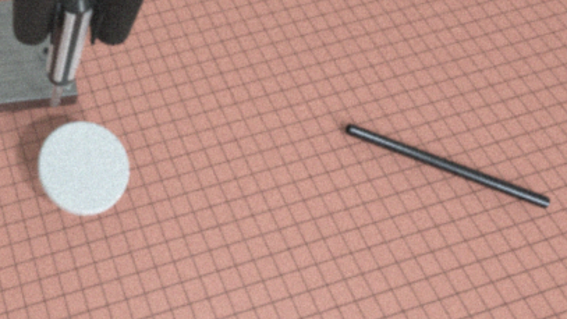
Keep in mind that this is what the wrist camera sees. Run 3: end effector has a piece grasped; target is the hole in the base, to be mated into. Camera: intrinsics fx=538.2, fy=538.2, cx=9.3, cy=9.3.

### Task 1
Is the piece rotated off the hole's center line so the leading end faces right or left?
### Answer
Left
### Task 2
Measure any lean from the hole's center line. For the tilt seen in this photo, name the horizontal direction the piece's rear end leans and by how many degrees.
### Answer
Right, 2°
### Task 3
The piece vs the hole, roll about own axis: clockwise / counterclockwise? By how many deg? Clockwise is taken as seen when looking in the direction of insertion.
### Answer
Unclear from this view: probably between 27° clockwise and 12° counterclockwise. I'd look again from closer, or from another side.
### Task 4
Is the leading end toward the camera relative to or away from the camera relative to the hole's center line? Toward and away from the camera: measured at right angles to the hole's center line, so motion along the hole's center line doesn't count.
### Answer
Toward
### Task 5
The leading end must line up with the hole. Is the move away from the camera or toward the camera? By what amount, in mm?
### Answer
29.1 mm away
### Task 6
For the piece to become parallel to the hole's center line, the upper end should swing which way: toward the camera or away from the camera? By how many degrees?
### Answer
0°
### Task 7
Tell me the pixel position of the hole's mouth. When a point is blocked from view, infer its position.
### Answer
(46,51)
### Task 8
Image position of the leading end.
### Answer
(54,103)
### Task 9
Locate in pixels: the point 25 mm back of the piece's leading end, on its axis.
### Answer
(58,85)
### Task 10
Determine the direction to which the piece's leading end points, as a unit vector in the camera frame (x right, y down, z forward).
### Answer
[0.00, 0.49, 0.87]
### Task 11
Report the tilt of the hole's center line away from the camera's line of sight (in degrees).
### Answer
25
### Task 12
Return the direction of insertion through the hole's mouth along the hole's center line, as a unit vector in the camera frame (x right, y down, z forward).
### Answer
[0.03, 0.49, 0.87]
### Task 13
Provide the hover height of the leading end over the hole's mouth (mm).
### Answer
0.2
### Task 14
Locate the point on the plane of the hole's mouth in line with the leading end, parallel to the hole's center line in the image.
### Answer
(54,103)
